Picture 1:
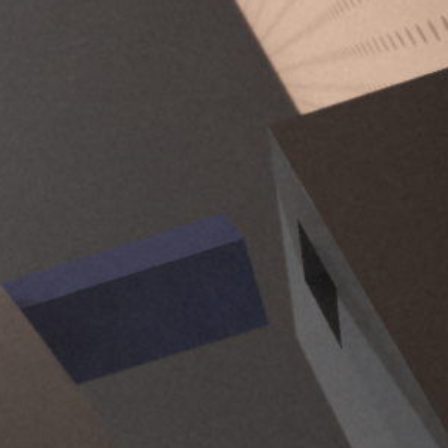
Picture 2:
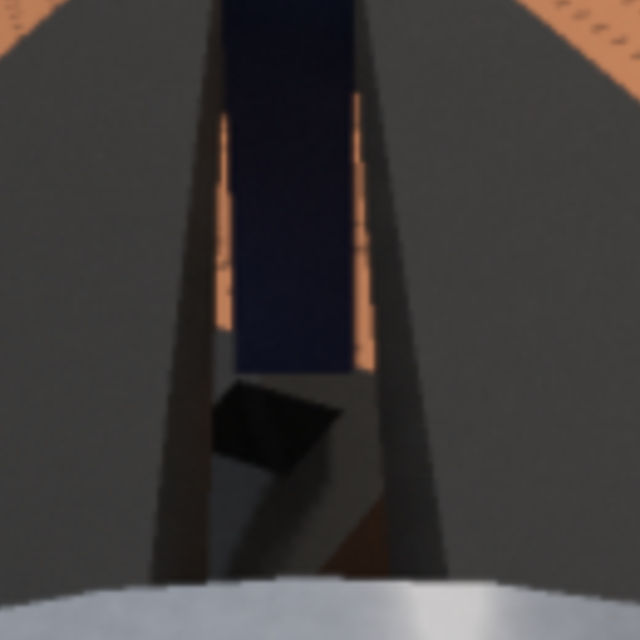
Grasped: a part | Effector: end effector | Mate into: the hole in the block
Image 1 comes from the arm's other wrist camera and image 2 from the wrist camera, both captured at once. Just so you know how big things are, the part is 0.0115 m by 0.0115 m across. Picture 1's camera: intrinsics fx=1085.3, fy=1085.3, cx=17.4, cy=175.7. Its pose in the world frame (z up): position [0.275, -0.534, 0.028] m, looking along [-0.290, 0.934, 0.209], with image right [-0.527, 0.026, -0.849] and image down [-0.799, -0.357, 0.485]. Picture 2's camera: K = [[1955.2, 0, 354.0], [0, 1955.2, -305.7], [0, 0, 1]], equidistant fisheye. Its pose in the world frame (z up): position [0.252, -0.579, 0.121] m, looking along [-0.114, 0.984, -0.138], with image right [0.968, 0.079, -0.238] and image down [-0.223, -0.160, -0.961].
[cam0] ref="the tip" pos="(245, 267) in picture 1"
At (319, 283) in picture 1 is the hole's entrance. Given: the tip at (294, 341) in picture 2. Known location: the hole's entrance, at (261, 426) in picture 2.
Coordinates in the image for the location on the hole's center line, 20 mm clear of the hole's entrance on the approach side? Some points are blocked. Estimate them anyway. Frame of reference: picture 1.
(162, 333)
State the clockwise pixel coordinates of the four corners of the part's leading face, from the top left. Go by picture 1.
(224, 213), (243, 238), (269, 324), (247, 293)
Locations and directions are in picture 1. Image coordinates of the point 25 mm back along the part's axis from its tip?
(54, 327)
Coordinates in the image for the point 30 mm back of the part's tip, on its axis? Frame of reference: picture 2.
(289, 63)
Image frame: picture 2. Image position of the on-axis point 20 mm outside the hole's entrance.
(256, 253)
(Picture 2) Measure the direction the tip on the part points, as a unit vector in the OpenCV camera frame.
[0.00, 0.97, 0.25]
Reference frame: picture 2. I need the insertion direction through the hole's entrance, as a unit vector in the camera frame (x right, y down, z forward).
[0.00, 0.97, 0.26]
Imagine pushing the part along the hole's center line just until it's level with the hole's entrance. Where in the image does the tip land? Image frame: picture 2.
(296, 402)
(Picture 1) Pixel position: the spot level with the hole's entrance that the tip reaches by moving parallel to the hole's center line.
(302, 248)
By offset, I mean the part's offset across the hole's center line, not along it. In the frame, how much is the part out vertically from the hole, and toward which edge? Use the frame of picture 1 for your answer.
4.6 mm, toward the top edge
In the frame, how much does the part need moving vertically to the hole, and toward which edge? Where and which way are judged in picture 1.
4.6 mm, toward the bottom edge
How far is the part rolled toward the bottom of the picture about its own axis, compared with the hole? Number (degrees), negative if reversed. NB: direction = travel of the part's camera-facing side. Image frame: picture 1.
-29
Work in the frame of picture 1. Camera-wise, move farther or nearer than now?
Nearer
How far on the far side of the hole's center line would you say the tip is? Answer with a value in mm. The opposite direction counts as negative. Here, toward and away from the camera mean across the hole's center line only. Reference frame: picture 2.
3.9
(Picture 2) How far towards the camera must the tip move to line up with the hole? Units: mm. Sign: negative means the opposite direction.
3.9
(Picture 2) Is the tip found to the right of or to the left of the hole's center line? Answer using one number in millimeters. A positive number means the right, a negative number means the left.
3.4
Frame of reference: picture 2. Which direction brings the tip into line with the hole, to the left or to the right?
left
